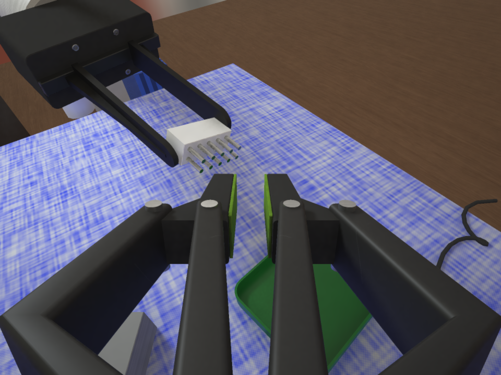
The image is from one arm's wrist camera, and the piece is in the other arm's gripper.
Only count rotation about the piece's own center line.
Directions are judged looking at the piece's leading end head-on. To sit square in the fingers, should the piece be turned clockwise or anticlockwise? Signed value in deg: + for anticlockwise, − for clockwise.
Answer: +18.2
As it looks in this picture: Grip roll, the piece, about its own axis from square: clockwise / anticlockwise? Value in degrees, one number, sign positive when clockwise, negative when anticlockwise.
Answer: +18.2
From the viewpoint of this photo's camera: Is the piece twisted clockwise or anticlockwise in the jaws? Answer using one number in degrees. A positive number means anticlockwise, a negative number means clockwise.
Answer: -18.2
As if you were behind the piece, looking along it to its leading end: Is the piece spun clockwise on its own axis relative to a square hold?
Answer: no
